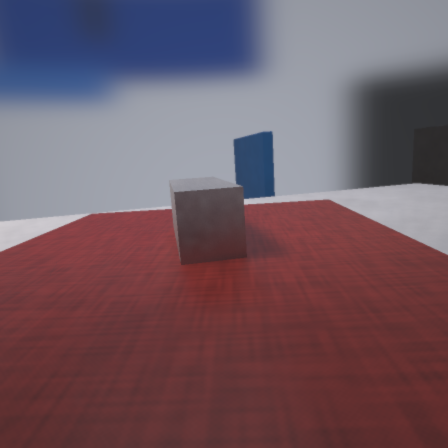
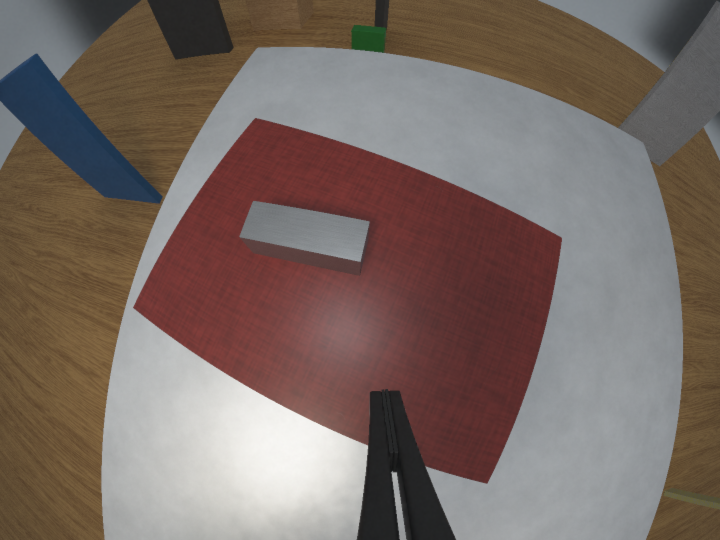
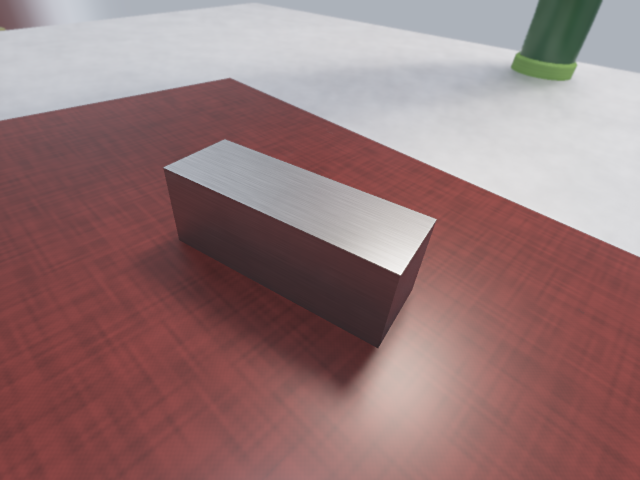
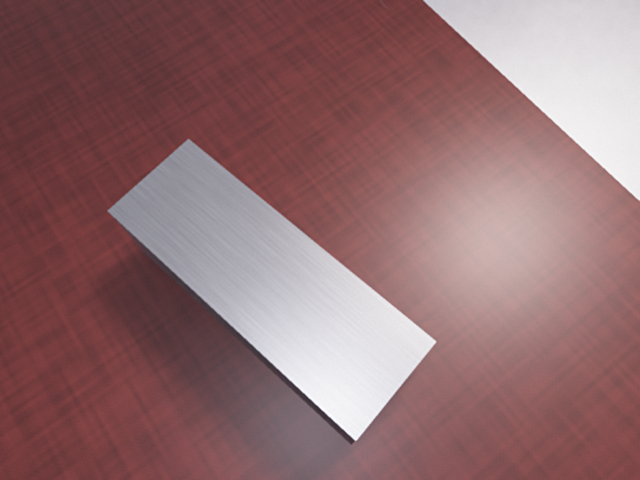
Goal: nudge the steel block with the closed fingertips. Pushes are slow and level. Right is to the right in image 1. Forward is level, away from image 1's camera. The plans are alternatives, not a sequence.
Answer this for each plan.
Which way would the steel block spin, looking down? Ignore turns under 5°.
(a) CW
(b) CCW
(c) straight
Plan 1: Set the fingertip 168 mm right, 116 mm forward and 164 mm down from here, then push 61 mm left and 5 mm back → c
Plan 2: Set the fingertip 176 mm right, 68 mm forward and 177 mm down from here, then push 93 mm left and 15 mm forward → a
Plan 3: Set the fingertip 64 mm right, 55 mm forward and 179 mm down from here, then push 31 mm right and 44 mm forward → b
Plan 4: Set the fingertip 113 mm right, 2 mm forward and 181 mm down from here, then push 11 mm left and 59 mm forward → c
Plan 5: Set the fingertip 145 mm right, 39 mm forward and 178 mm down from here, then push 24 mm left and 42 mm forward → c
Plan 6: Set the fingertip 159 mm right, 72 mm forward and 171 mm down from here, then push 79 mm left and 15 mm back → a
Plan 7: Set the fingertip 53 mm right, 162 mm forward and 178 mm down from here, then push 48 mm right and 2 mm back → a
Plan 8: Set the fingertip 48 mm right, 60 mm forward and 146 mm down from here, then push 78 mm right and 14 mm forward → b
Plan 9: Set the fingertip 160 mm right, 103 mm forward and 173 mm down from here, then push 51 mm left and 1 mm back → a
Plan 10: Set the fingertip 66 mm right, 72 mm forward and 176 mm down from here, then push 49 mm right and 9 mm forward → b
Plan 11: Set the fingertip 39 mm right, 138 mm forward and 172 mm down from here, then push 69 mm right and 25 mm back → a
